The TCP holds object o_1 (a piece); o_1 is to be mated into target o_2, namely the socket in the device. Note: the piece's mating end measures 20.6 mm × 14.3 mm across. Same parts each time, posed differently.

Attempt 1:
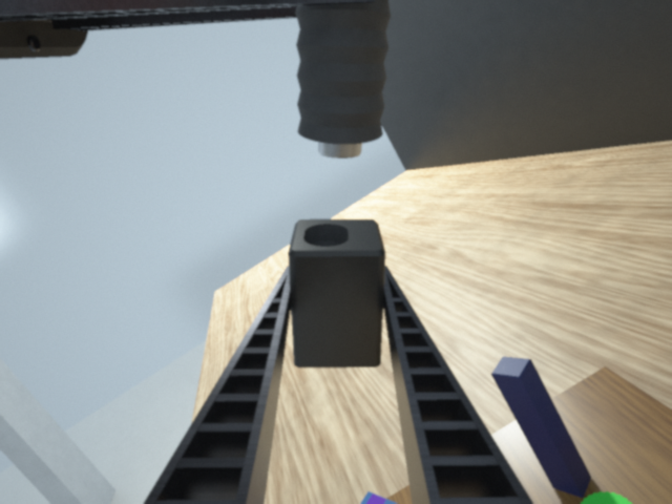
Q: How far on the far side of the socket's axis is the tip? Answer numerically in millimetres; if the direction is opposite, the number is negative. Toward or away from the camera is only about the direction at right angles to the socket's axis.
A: 4.1
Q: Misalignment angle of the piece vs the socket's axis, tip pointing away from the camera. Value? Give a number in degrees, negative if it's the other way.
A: 2
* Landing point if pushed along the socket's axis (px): (339, 230)
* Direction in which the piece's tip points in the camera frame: [-0.03, 0.91, 0.42]

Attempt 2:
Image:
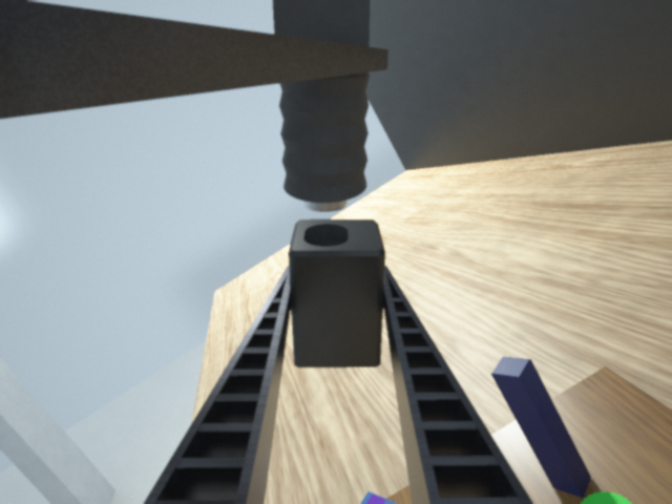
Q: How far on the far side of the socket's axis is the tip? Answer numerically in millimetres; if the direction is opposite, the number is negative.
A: 0.0
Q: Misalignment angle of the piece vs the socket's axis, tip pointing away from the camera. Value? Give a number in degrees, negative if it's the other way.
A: 0
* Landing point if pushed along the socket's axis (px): (326, 234)
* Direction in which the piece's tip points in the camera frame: [0.00, 0.92, 0.39]

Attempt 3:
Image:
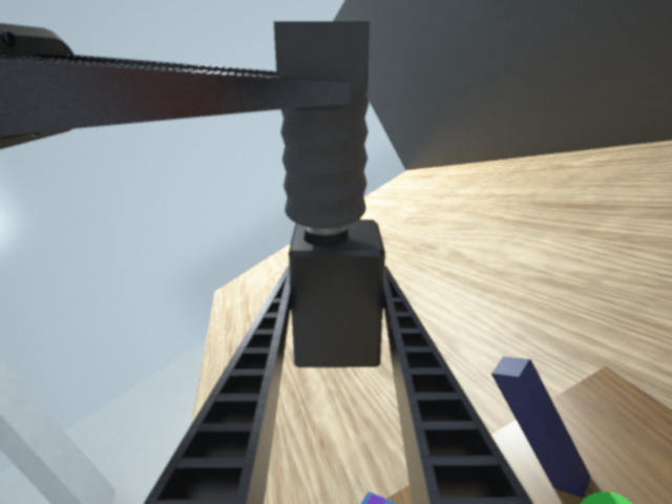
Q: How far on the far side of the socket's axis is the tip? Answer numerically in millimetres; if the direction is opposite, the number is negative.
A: 0.0
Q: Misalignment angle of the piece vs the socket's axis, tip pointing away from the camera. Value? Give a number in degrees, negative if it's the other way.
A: 0
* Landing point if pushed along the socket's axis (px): (326, 234)
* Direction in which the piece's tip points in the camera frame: [0.00, 0.92, 0.39]

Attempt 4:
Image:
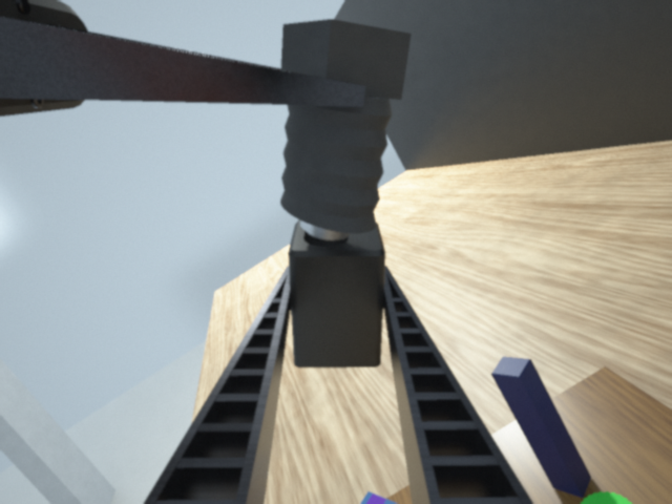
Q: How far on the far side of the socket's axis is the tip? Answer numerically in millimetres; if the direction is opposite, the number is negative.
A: -3.7
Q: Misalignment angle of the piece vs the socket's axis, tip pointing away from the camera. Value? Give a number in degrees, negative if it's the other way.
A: -2
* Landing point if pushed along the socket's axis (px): (324, 238)
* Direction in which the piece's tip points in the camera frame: [-0.10, 0.93, 0.36]

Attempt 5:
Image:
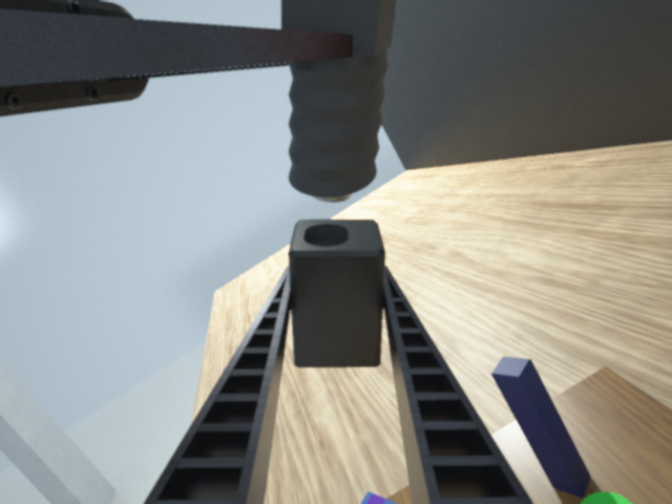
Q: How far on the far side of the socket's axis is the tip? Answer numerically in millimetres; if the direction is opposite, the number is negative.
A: 0.5
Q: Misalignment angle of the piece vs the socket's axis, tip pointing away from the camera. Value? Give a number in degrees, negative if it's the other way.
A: 7
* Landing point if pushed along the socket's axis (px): (333, 233)
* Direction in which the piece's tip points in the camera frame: [-0.06, 0.86, 0.50]

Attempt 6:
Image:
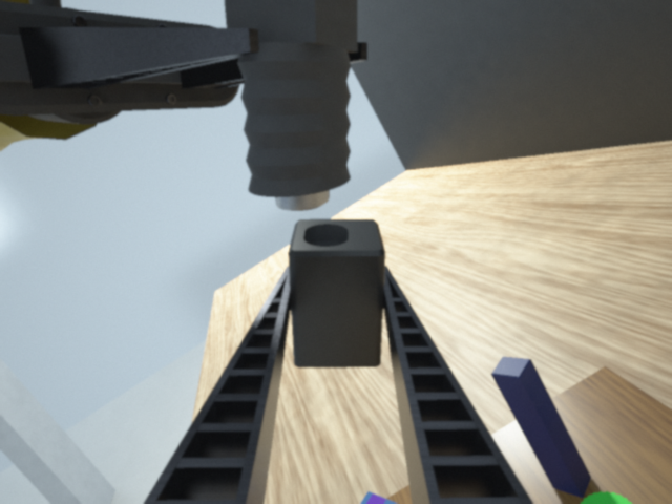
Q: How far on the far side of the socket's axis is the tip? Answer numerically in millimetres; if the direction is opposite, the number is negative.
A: -9.4
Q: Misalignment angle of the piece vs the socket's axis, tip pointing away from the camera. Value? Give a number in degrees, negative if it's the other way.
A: -3
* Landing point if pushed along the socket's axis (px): (304, 245)
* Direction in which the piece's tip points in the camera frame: [0.01, 0.94, 0.34]
